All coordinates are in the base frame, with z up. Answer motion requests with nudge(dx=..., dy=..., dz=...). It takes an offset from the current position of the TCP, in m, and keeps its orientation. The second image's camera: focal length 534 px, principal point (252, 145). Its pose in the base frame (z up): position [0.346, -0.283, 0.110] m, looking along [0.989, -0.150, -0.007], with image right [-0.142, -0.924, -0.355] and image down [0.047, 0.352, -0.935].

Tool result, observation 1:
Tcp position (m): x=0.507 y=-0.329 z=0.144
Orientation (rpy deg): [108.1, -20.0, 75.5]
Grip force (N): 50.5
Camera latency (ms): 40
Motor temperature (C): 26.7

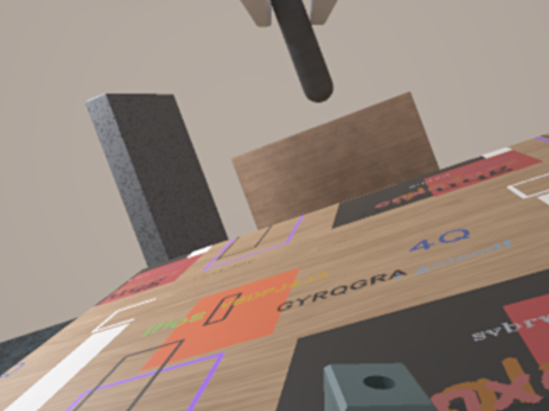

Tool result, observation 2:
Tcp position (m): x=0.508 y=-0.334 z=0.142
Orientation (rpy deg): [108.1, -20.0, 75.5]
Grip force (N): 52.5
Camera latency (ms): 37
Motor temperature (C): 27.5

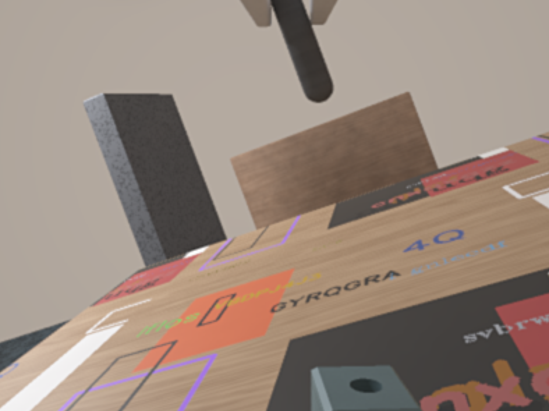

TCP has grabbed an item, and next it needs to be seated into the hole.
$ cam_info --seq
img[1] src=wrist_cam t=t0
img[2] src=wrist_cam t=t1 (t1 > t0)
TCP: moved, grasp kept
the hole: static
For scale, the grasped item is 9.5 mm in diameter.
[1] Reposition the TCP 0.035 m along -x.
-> nudge(dx=-0.035, dy=0.000, dz=0.000)
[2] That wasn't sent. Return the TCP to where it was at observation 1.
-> nudge(dx=-0.001, dy=0.005, dz=0.002)
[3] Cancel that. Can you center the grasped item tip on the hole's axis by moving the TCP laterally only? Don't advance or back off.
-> nudge(dx=-0.003, dy=-0.011, dz=-0.004)
